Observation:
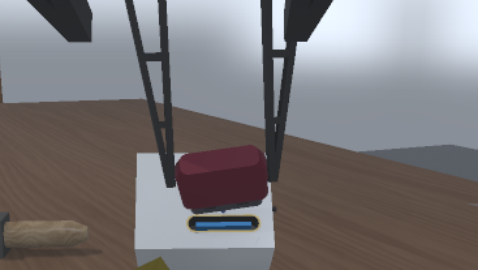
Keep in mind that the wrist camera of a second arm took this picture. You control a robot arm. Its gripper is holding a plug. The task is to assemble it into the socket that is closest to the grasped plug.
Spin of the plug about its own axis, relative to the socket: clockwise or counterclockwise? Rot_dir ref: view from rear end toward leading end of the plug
counterclockwise

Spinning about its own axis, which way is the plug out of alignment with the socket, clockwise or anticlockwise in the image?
It's out anticlockwise.

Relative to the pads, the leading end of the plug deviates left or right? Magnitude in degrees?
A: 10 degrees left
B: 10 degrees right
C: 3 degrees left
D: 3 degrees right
B

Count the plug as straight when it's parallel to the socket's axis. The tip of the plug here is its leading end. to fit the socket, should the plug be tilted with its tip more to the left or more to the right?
left

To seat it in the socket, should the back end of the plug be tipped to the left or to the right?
right
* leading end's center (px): (226, 203)
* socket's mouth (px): (223, 223)
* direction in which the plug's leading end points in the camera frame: [0.06, 0.40, 0.91]
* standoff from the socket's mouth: 17.8 mm
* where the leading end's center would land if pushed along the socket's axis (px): (224, 220)
